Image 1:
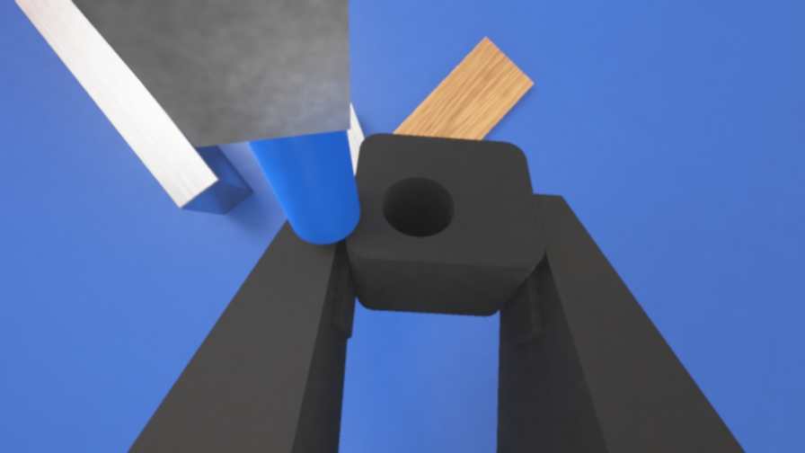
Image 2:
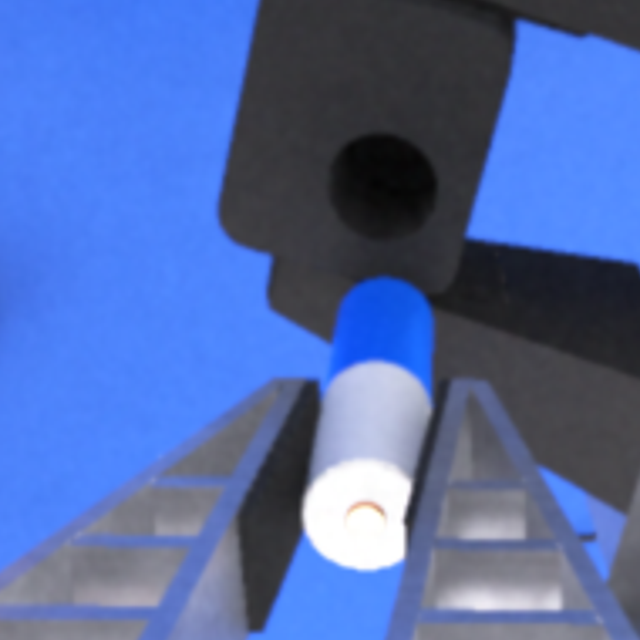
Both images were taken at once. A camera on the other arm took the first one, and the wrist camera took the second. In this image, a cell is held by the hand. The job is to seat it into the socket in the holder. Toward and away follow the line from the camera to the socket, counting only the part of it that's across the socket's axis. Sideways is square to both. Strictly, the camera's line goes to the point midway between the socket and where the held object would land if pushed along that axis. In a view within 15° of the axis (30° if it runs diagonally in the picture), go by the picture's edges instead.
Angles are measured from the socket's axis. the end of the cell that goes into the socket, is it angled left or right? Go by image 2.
left

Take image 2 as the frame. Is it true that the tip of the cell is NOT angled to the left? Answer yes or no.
no

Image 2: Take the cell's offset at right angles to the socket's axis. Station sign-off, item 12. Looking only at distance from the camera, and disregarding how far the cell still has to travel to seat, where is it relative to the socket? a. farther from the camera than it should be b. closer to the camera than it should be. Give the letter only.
a

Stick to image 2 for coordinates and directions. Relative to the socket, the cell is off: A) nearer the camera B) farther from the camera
B

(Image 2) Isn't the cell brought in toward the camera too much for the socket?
No

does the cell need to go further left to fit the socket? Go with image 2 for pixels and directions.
yes

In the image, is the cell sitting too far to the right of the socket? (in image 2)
Yes

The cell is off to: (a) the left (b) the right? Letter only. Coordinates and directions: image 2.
b
